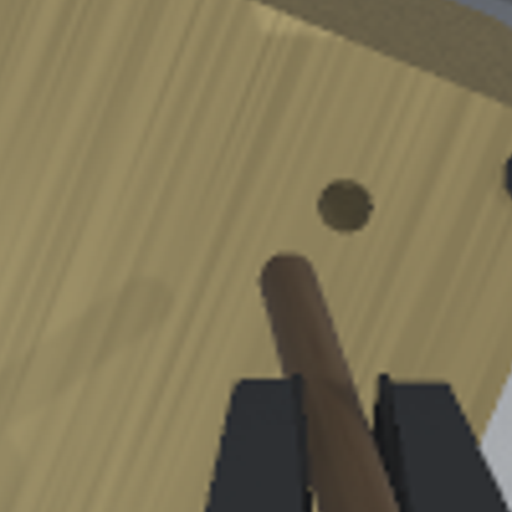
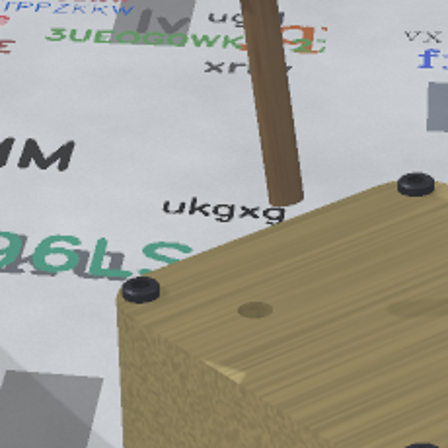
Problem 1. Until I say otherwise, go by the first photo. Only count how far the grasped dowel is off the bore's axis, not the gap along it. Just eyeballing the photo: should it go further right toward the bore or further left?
It should go further right.
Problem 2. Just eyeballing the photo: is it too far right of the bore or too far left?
It's too far left.
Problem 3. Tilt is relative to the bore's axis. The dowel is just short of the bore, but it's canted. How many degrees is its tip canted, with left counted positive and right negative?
+9°
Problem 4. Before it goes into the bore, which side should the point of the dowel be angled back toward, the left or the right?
It should be angled back toward the right.
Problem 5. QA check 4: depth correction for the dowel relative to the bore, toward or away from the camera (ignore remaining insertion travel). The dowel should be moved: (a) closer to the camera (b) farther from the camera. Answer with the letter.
a
